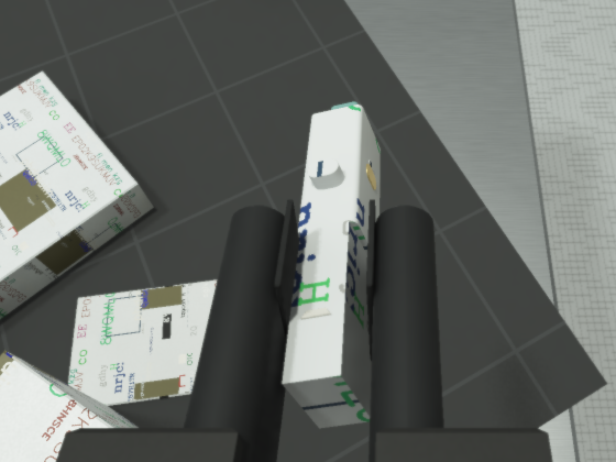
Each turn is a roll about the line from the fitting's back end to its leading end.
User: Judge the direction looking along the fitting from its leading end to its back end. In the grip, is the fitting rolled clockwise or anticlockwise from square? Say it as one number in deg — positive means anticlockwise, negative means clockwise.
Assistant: -15.6
